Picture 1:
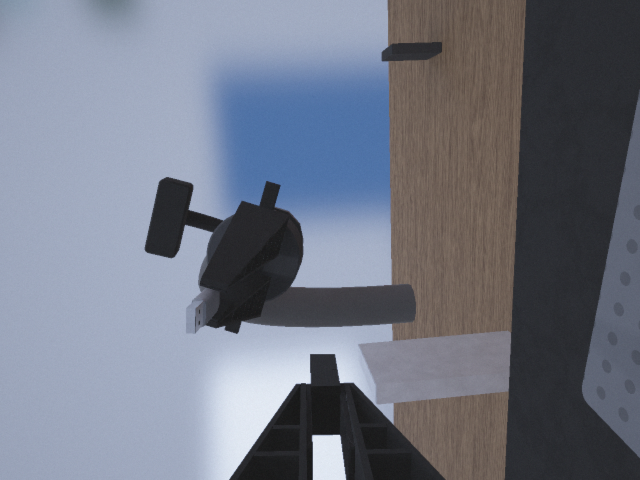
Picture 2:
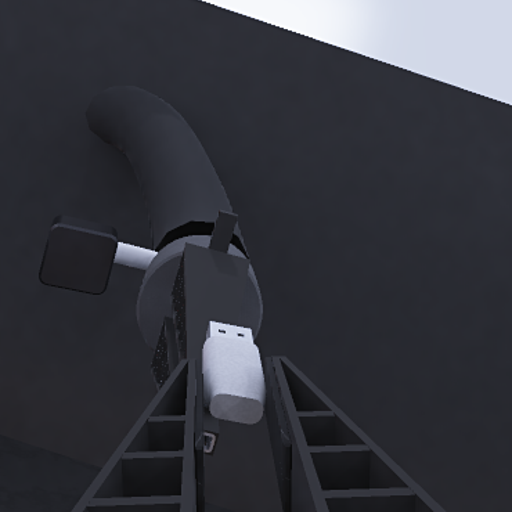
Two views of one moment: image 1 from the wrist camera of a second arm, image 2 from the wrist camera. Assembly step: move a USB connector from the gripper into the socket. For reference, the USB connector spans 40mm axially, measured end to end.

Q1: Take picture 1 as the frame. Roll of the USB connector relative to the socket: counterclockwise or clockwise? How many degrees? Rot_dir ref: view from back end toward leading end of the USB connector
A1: 3° counterclockwise

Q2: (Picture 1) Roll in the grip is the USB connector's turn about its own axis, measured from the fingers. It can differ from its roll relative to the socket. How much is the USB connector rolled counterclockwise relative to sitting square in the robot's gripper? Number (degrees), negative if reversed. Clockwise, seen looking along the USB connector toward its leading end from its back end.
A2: -13

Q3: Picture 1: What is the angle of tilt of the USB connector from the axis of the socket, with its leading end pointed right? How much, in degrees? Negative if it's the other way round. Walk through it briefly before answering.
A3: Leading end at [190, 320]
30 mm back along its center line: [208, 302]
If it were straight, that would be at [204, 301]
The difference has a component of 4.3 px right
At about 1.98 px/mm, that's 4.3 / 1.98 = 2.2 mm
Its back end leans asin(2.2 / 30) = 4° that way, so its leading end points left
Answer: -4

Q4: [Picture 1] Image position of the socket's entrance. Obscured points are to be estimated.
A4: [322, 375]

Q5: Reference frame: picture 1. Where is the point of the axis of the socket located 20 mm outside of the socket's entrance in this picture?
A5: [320, 353]

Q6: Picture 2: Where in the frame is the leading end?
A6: [228, 332]

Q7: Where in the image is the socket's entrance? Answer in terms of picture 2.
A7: [194, 439]

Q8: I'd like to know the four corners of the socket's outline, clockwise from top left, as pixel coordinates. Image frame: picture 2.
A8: [179, 428], [212, 437], [209, 450], [175, 441]

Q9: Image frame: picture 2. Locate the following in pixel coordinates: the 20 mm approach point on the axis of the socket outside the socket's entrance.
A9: [193, 470]

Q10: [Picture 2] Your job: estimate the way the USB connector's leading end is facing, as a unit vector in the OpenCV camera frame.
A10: [-0.03, -0.19, 0.98]

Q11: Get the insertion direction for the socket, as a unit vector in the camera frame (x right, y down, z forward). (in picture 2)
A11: [-0.03, -0.12, 0.99]

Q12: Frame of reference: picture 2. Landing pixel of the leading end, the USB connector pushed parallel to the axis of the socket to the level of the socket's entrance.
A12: [223, 286]

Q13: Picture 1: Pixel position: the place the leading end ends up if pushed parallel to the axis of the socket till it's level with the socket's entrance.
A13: [159, 364]
